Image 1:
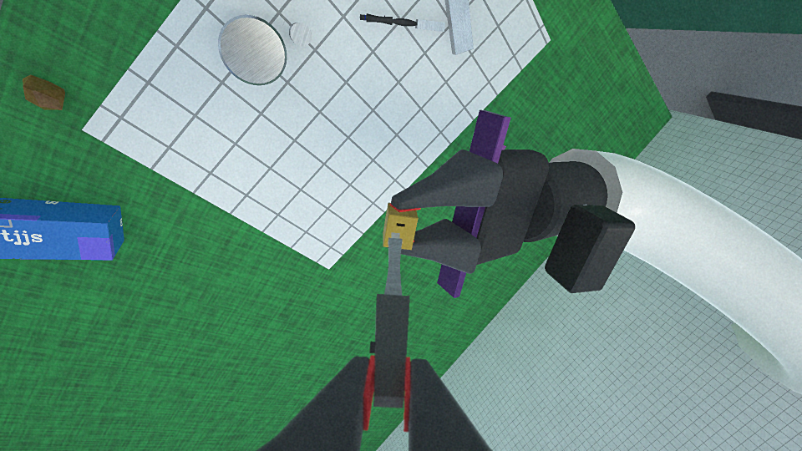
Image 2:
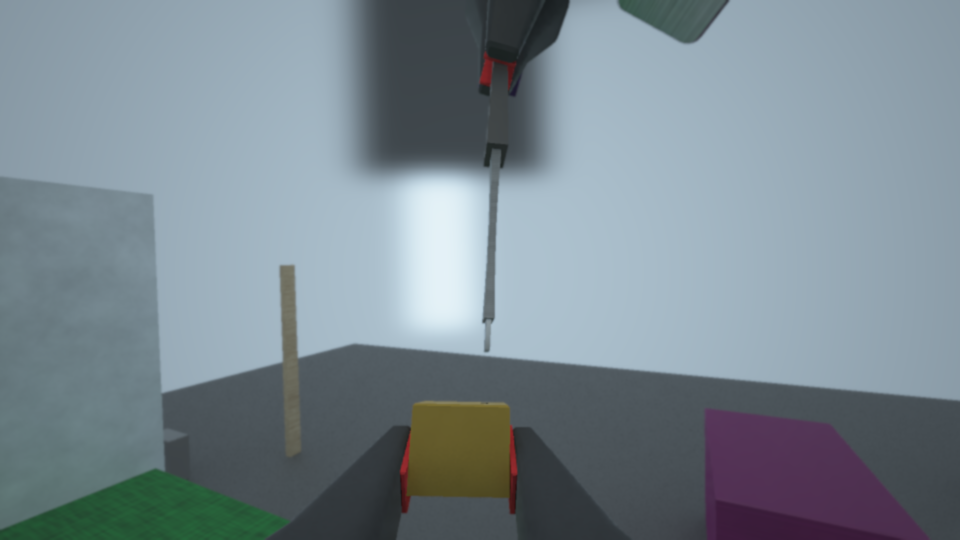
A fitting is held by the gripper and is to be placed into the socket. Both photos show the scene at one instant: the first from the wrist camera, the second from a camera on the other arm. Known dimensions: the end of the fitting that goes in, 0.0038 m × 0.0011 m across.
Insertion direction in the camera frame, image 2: [-0.02, 0.96, -0.28]
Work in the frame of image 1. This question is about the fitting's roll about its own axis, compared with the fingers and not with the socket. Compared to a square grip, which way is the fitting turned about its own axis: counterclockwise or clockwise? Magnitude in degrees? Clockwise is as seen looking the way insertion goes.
Hard to tell from this view: probably between 30 degrees clockwise and 1 degree counterclockwise. A closer look or another angle would help.
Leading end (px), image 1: [395, 233]
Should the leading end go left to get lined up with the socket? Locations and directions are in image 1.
No
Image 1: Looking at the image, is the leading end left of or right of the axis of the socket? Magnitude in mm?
2.9 mm left
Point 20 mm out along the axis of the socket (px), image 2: [486, 310]
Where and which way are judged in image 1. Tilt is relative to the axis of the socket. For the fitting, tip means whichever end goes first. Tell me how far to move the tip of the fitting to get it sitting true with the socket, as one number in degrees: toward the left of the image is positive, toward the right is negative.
3°
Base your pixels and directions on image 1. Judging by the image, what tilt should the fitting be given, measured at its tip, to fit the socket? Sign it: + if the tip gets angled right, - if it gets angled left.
-3°
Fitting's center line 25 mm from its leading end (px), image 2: [491, 249]
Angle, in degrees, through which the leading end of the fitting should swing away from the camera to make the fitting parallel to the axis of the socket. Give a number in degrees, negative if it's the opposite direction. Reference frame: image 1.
-2
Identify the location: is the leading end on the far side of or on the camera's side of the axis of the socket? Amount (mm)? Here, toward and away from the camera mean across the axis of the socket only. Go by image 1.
1.1 mm to the camera's side
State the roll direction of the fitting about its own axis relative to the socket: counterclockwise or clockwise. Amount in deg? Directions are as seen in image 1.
Can't tell exactly from this view: somewhere between 1 degree clockwise and 30 degrees counterclockwise. A closer look or another angle would help.
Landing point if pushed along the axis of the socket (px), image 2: [485, 402]
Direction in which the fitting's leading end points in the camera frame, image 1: [-0.01, -0.41, 0.91]
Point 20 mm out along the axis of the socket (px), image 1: [402, 244]
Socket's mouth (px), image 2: [484, 403]
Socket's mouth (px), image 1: [400, 225]
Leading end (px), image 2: [486, 351]
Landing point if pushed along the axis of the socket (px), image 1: [394, 223]
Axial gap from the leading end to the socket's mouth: 11.1 mm
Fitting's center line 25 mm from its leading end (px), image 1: [394, 260]
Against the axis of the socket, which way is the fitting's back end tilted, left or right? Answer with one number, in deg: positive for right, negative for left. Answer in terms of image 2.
+1
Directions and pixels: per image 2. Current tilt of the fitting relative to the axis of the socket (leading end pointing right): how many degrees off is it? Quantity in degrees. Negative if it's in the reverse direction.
-1
